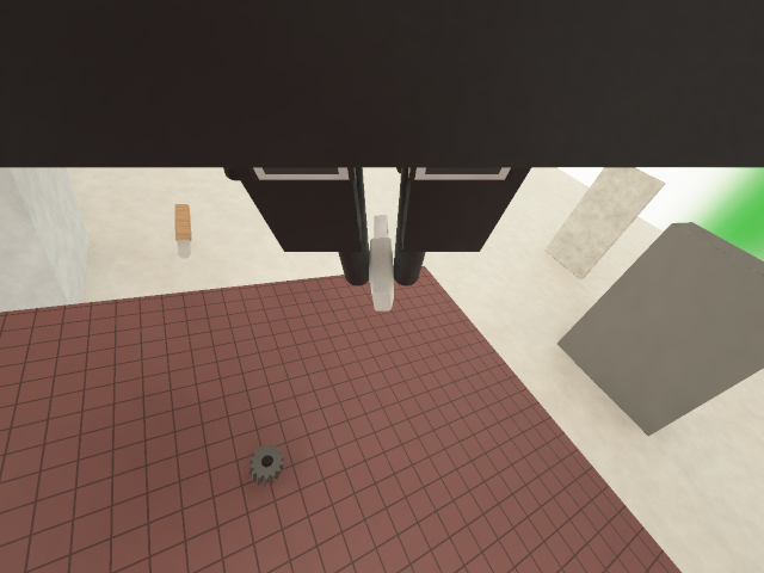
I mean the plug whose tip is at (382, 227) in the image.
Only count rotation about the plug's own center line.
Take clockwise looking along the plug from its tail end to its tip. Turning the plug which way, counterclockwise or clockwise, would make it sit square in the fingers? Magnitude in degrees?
4.7° clockwise

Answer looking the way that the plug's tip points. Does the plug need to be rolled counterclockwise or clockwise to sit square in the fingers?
Clockwise
